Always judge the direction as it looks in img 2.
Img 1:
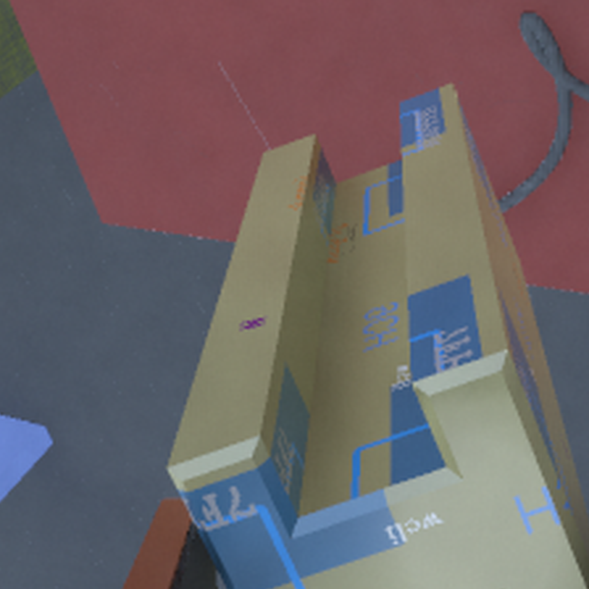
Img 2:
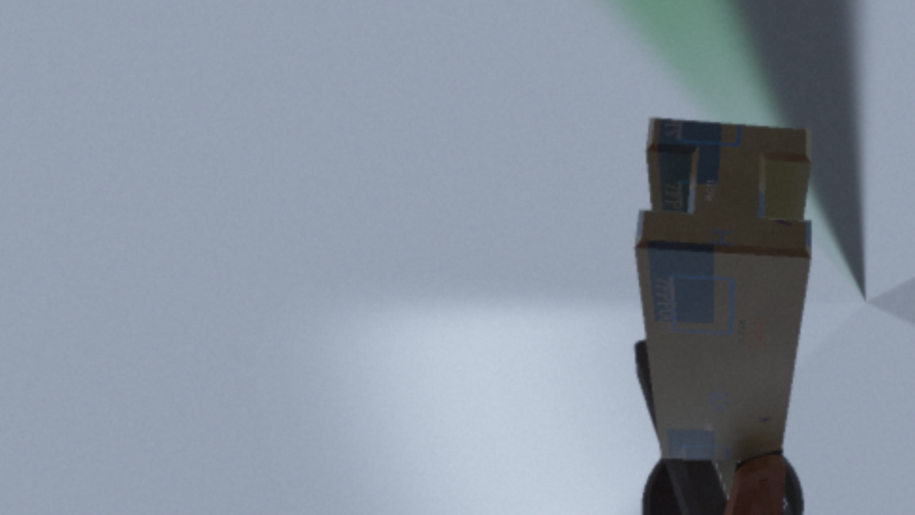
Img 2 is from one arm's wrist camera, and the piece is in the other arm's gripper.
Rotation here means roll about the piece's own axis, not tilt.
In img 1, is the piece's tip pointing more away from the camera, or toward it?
away
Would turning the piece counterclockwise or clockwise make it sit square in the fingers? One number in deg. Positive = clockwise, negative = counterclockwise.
-21
